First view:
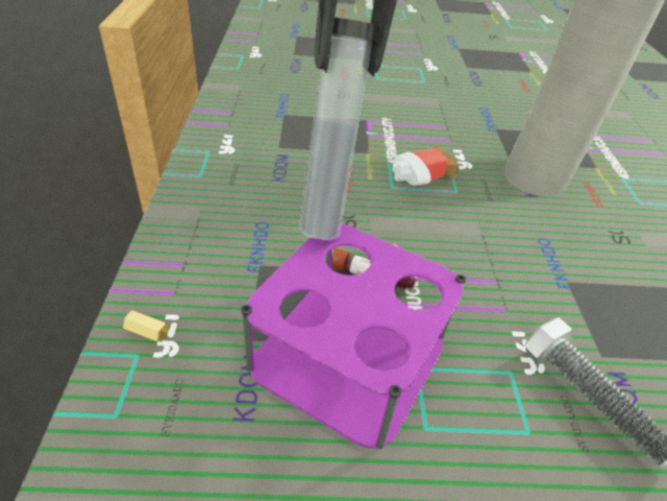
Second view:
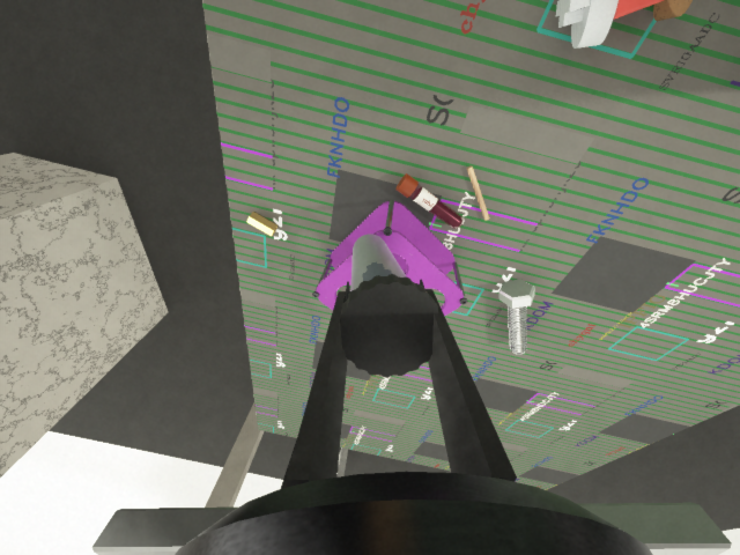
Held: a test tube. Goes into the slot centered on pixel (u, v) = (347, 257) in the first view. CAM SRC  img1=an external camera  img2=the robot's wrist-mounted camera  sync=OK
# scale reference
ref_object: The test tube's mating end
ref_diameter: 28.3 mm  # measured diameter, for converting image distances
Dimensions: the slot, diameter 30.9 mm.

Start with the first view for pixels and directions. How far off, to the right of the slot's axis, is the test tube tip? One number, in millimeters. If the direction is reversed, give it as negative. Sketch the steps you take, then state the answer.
Tip at (319, 233), slot at (347, 257)
Gap along the axis ≈ 5.8 mm
Pushed straight in, it lands at (318, 239)
Its miss has a component of 30.7 px left
Scale that way ≈ 1.46 px/mm
Offset = 30.7 / 1.46 = 21.0 mm
Answer: -21.0
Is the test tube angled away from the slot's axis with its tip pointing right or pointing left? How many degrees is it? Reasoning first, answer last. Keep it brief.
Tip at (319, 233)
50 mm back along its center line: (330, 161)
If it were straight, that would be at (323, 172)
The difference has a component of 5.1 px right
At about 1.58 px/mm, that's 5.1 / 1.58 = 3.2 mm
Its rear end leans asin(3.2 / 50) = 4° that way, so its tip points left
Answer: left, 4°
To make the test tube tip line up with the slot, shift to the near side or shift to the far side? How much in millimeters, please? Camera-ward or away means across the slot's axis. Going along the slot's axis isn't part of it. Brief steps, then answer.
The first view: tip at (319, 233), slot at (347, 257)
The second view: tip at (370, 251), slot at (389, 268)
Let g be the gap along the axis, d the offset away from the first view's camera, and s the offset to the right in the first view
s ≈ -21.0 mm
In the first view it looks 13.9 mm out along the axis: 0.73 g + 0.68 d + 0.03 s = 13.9
In the second view it looks -12.4 mm out along the axis: 0.58 g - 0.79 d + 0.18 s = -12.4
Solving: g = 5.8 mm, d = 15.2 mm
Answer: near side, 15.2 mm
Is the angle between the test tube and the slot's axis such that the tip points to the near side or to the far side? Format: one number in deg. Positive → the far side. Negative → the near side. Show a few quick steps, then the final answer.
If it were straight, the test tube would be seen about 49° from end-on
It's seen about 71° from end-on
Its rear end leans 71 - 49 = 22° to the far side, so its tip points to the near side
Answer: -22
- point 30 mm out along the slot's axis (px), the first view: (352, 223)
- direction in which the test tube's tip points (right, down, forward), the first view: [-0.15, 0.93, 0.35]
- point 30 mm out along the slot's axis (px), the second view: (387, 290)
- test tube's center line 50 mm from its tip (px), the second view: (374, 267)
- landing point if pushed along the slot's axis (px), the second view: (370, 247)
